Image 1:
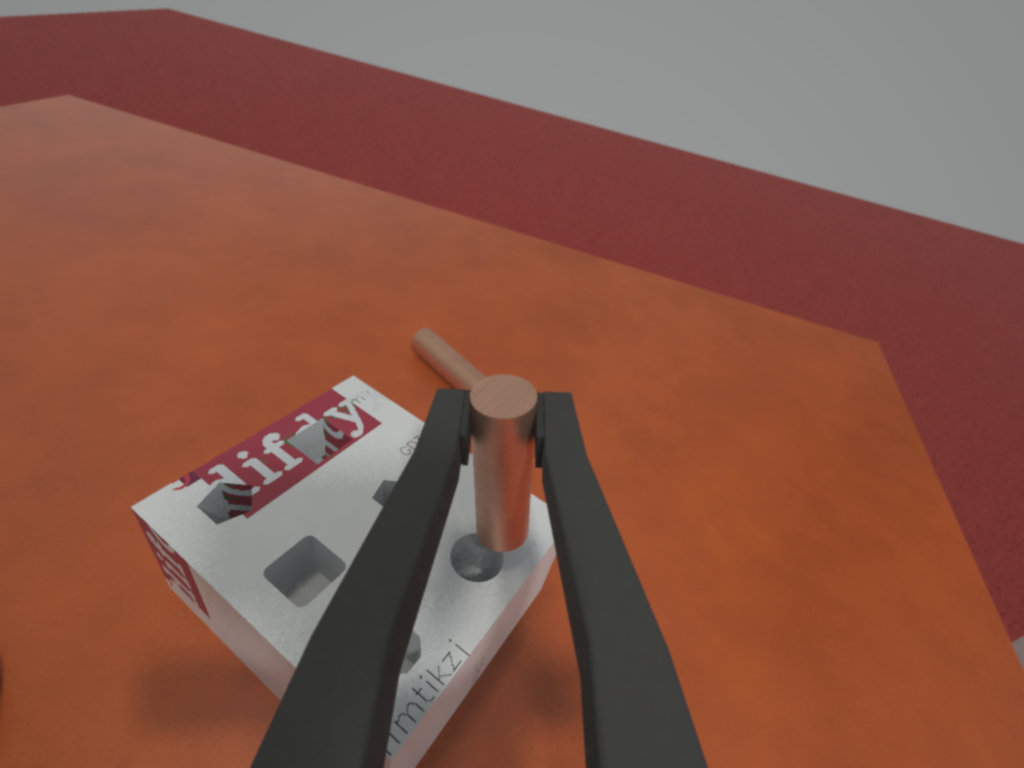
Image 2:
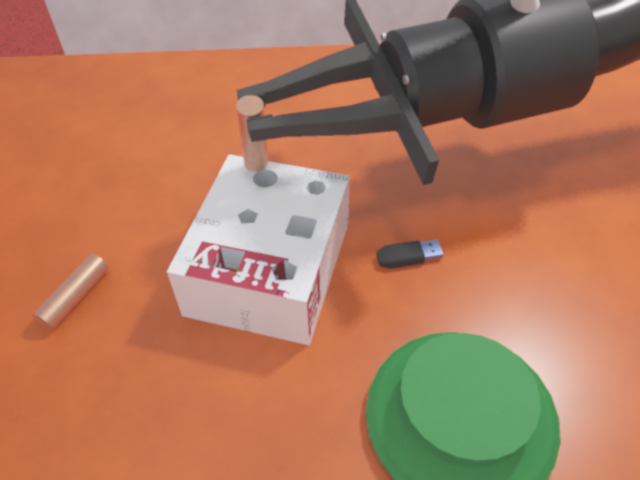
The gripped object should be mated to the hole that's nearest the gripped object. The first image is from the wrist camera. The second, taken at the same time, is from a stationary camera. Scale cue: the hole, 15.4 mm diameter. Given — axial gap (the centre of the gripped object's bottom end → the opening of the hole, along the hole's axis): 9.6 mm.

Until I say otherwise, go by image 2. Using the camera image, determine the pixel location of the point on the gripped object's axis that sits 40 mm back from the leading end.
(251, 117)
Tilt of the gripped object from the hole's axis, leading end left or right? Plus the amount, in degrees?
Left, 1°
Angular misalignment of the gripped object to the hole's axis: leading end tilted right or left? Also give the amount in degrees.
Left, 1°
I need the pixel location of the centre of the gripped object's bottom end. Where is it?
(255, 162)
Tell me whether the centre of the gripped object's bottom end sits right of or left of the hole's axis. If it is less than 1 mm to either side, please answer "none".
Left
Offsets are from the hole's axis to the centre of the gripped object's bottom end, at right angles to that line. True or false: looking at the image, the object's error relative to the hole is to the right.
False
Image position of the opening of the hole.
(265, 178)
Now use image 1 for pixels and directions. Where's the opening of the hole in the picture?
(477, 556)
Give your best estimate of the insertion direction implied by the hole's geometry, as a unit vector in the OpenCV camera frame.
[-0.17, 0.75, 0.64]
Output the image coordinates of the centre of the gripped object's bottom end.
(502, 528)
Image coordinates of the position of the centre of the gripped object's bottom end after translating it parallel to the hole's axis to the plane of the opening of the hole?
(497, 547)
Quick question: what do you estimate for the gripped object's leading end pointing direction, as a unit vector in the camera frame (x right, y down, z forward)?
[-0.02, 0.76, 0.64]
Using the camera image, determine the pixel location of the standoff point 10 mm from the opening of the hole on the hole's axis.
(482, 537)
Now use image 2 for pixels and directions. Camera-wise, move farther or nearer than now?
Nearer
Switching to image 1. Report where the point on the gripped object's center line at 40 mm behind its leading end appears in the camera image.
(503, 426)
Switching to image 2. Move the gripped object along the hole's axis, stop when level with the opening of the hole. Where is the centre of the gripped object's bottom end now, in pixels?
(257, 173)
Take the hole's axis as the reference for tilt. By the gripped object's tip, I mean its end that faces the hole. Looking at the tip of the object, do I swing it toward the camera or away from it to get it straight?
Toward
